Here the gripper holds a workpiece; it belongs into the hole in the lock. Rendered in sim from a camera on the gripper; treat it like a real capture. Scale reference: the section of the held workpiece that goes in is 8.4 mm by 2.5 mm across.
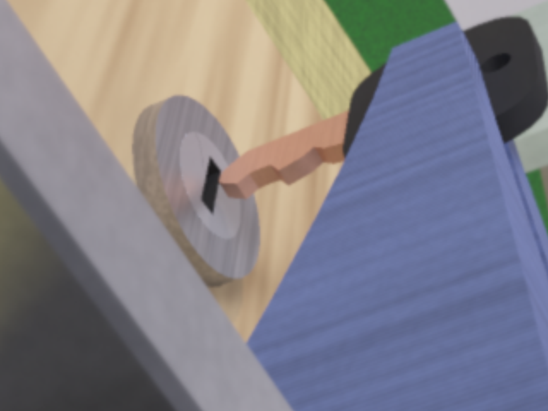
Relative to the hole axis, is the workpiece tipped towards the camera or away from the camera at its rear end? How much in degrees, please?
0°
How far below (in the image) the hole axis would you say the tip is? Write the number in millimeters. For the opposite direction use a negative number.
+0.6
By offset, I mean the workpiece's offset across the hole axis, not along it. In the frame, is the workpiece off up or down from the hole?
down
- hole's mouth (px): [211, 185]
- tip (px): [225, 184]
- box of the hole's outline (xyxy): [200, 155, 221, 215]
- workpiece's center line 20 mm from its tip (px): [366, 128]
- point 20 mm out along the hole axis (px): [351, 129]
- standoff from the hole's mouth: 1.7 mm
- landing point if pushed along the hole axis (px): [214, 189]
